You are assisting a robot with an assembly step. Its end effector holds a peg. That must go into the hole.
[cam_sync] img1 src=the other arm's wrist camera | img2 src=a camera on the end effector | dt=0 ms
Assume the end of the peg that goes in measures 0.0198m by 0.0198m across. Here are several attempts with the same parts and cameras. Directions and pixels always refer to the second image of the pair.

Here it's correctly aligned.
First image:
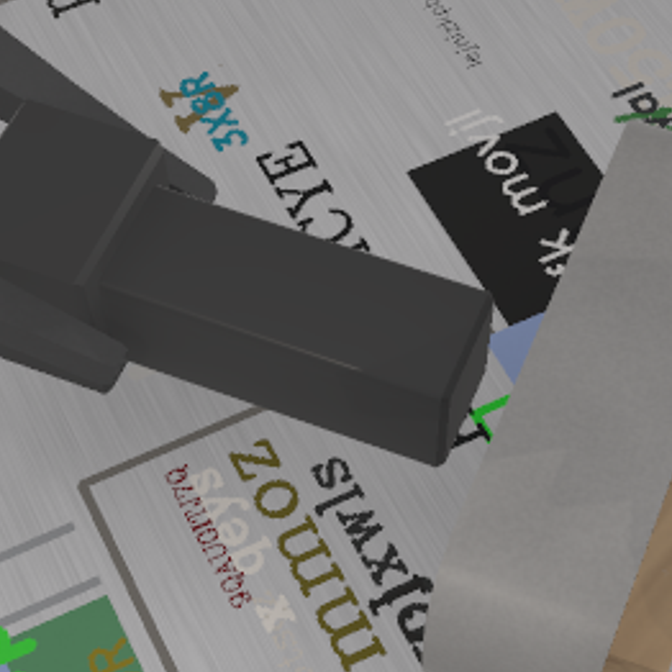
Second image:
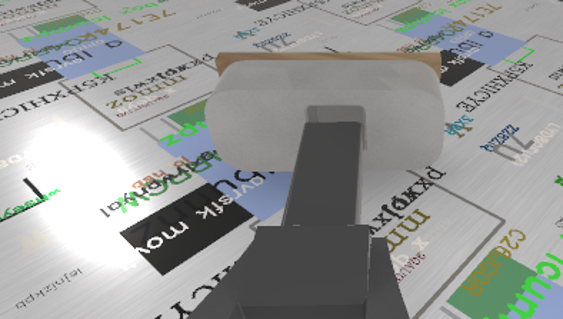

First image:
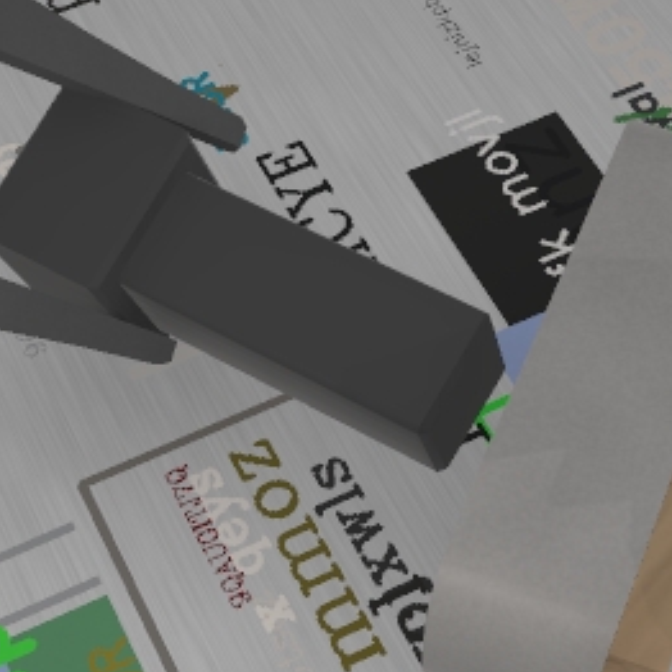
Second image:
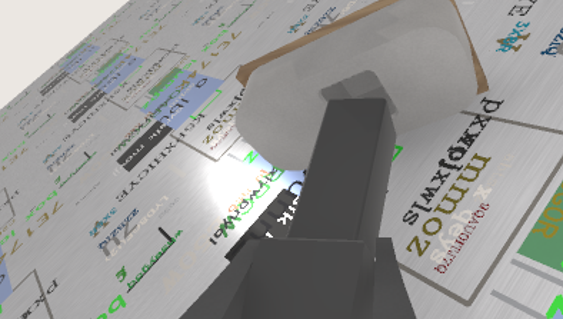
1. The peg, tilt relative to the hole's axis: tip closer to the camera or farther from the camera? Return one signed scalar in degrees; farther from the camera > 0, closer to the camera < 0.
-9

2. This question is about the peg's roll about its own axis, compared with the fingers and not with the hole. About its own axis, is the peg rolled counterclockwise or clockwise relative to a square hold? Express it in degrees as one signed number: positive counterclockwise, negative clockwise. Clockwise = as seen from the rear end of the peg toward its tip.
+12

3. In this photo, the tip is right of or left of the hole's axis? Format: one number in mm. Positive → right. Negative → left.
+2.0

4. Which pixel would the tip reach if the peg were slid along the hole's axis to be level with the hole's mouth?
(364, 103)

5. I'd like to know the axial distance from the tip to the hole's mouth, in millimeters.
7.7 mm

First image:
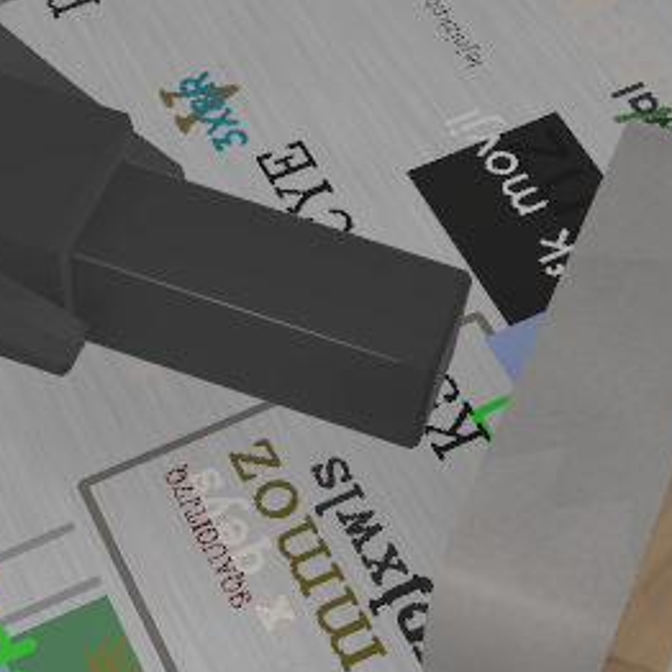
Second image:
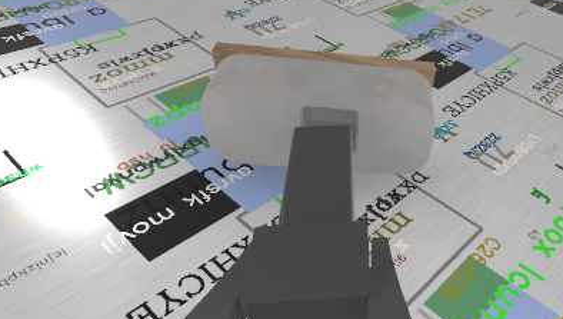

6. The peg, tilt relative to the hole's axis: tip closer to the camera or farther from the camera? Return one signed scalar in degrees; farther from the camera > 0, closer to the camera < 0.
+5

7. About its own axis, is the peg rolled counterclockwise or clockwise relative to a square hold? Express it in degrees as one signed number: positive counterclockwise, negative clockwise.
0

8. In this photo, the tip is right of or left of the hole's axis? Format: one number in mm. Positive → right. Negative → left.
-0.9

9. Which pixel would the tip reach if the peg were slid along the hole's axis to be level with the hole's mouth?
(327, 127)

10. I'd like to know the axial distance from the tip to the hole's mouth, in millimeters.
12.4 mm
